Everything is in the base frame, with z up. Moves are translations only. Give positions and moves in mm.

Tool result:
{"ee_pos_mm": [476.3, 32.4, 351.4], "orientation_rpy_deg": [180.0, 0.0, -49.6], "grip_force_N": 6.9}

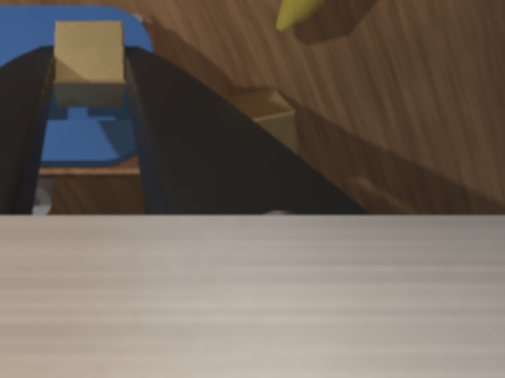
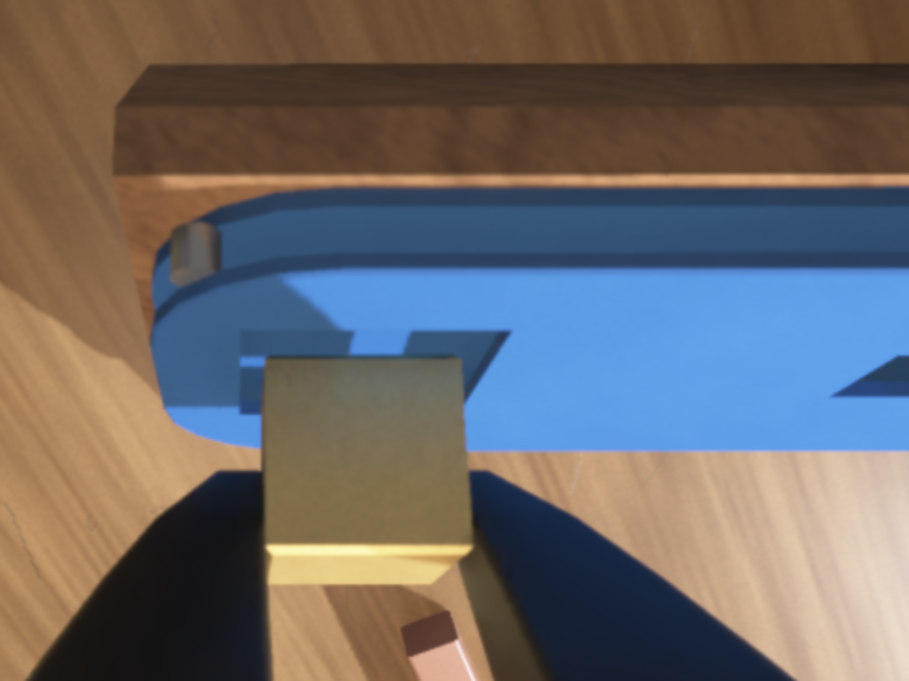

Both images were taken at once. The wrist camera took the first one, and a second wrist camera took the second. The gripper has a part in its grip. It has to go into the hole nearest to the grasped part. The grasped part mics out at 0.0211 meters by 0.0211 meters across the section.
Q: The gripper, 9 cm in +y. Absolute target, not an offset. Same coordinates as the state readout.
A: [476.3, 122.4, 351.4]
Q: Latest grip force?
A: 6.9 N
